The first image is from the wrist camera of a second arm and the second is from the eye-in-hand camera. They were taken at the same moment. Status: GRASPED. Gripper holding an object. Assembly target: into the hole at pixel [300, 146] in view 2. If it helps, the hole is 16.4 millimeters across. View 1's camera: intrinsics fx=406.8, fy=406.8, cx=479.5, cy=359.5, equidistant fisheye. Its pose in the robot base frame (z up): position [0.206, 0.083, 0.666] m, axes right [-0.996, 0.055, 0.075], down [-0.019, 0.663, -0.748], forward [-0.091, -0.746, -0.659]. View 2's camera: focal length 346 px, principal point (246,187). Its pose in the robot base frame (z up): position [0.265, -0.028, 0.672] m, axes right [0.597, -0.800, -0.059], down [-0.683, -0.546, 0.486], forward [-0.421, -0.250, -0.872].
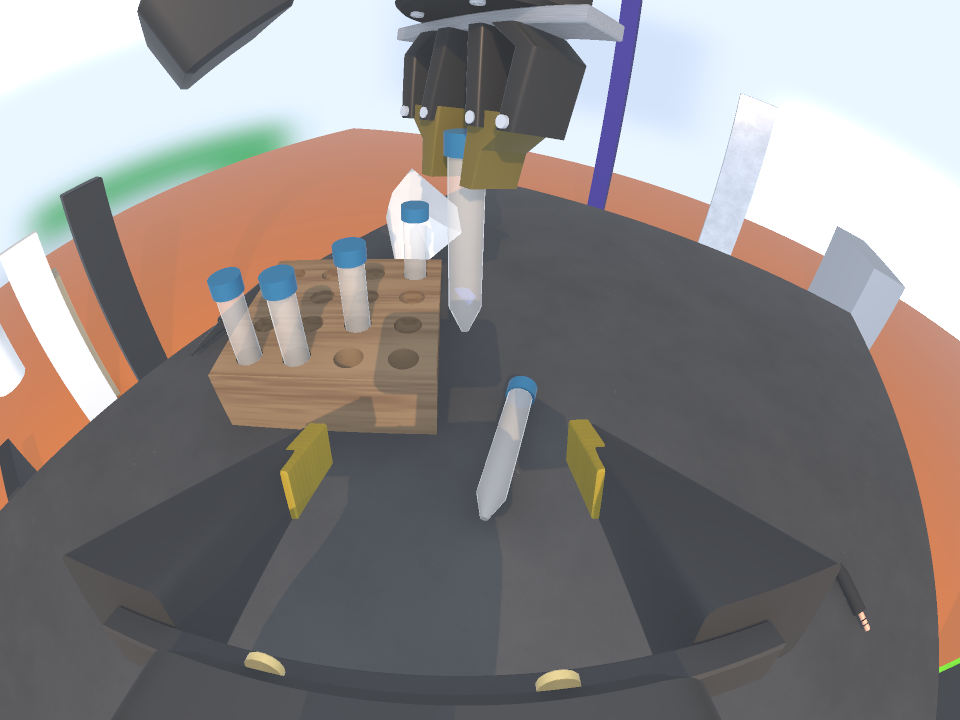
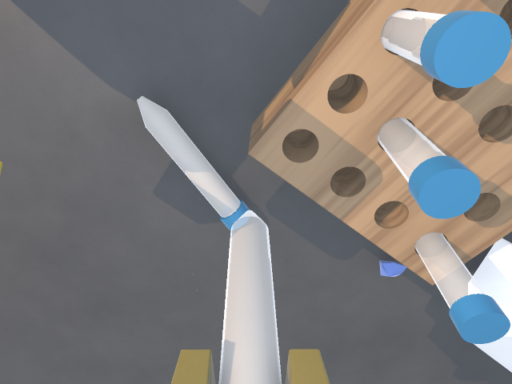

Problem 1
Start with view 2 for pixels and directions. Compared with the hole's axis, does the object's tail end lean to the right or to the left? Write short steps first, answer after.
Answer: Tip at (249,213)
50 mm back along its center line: (249,303)
If it were straight, that would be at (240,305)
The difference has a component of 9.2 px to the right
At about 3.31 px/mm, that's 9.2 / 3.31 = 2.8 mm
Its tail end leans asin(2.8 / 50) = 3° that way, so its tip points to the left
Answer: Right
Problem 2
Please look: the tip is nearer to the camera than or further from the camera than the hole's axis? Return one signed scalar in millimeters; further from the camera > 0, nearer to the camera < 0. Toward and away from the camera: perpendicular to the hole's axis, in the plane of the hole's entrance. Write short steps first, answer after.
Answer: View 2: tip at (249,213), hole at (300,146)
View 1: tip at (464,329), hole at (403,358)
Let g be the gap along the axis, d the offset away from view 2's camera, and s the offset to the right in view 2
s ≈ -23.0 mm
In view 2 it looks 23.6 mm out along the axis: 0.39 g + 0.91 d + 0.17 s = 23.6
In view 1 it looks 11.8 mm out along the axis: 0.75 g + 0.36 d + 0.55 s = 11.8
Solving: g = 22.8 mm, d = 20.5 mm
Answer: 20.5
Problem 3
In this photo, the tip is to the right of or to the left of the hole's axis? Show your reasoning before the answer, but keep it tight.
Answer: Tip at (249,213), hole at (300,146)
Gap along the axis ≈ 22.7 mm
Pushed straight in, it lands at (252,188)
Its miss has a component of 49.5 px to the left
Scale that way ≈ 2.15 px/mm
Offset = 49.5 / 2.15 = 23.0 mm
Answer: Left
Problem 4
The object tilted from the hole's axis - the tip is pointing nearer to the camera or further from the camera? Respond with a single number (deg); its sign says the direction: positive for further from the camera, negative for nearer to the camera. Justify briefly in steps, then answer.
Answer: Tip at (249,213)
50 mm back along its center line: (249,303)
If it were straight, that would be at (240,305)
The difference has a component of 1.4 px nearer to the camera
At about 2.37 px/mm, that's 1.4 / 2.37 = 0.6 mm
Its tail end leans asin(0.6 / 50) = 1° that way, so its tip points further from the camera
Answer: 1
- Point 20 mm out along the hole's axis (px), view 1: (401,327)
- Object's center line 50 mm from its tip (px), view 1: (465,231)
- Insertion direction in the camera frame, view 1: [-0.07, 0.75, 0.66]
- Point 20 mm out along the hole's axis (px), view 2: (304,165)
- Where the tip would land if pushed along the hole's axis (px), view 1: (462,365)
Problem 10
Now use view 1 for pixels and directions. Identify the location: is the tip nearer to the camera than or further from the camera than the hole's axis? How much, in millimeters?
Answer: Nearer, 5.1 mm
